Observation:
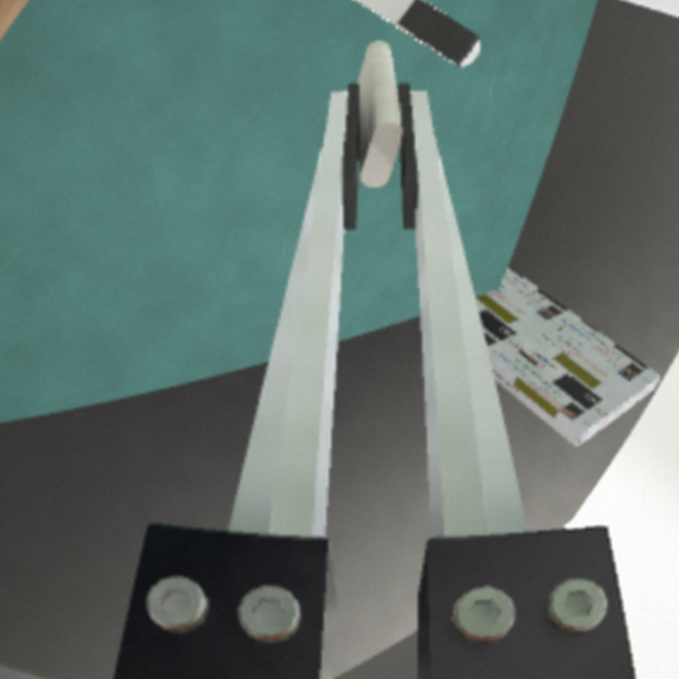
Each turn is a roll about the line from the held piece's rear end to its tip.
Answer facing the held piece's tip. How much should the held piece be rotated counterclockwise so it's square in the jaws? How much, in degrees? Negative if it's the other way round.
-16

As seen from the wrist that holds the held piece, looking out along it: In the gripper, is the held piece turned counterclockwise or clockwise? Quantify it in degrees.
16 deg clockwise
